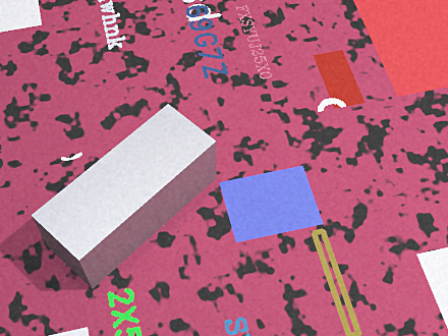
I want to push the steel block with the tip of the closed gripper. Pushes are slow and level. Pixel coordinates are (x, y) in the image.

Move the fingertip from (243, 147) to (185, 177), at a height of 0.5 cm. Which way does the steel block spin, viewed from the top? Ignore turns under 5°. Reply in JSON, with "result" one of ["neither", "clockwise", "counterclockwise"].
{"result": "neither"}
